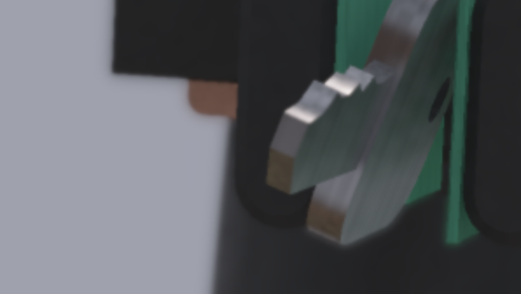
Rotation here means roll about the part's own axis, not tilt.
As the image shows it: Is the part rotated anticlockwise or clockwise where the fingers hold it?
Clockwise
